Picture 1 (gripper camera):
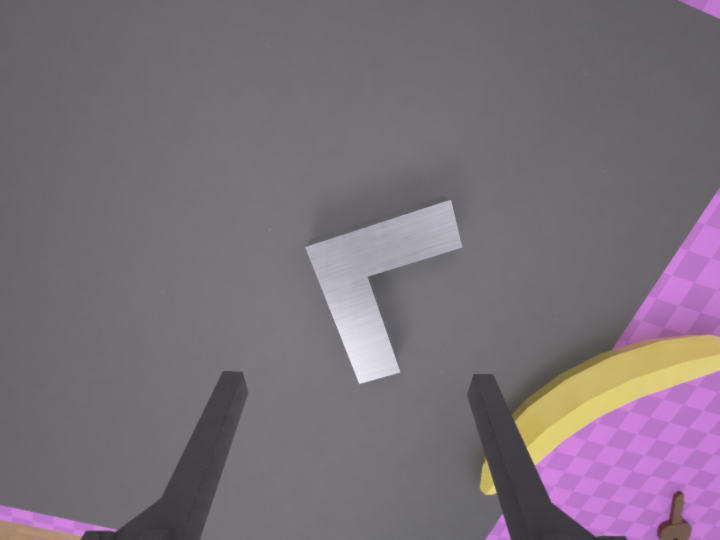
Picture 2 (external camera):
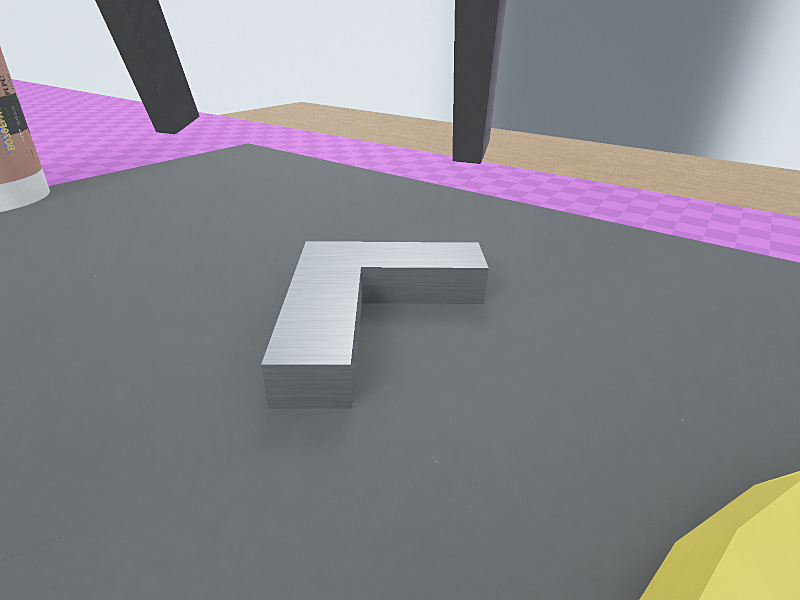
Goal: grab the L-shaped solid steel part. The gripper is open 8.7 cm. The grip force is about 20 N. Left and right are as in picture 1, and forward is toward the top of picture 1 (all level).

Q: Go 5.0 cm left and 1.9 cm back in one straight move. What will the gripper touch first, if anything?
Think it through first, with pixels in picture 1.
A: Path of the gripper's tip: (357, 383) to (236, 423)
Height above the table: 7.0 cm to 7.0 cm
Nothing is in the way.
Answer: Nothing
